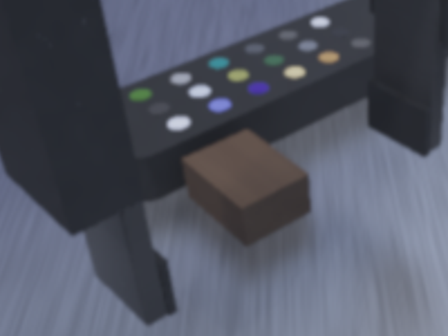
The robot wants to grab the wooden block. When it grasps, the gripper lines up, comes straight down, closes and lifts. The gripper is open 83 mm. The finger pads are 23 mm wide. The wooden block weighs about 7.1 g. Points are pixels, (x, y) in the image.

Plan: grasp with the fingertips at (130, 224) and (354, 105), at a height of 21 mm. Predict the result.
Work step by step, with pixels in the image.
Way in: clear.
Between the pads: nothing. They close 6 mm short of it.
Answer: The fingers miss it, and close on air.
